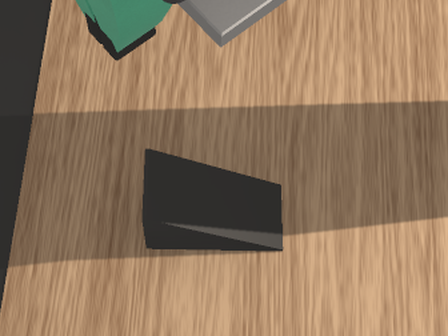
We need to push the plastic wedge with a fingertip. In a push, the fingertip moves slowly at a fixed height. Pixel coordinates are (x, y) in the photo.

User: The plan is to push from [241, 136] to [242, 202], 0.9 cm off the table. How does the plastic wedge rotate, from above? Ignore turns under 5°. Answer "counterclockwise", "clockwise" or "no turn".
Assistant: clockwise

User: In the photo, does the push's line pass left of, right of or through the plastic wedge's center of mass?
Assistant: Right of it

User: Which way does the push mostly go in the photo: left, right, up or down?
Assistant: down
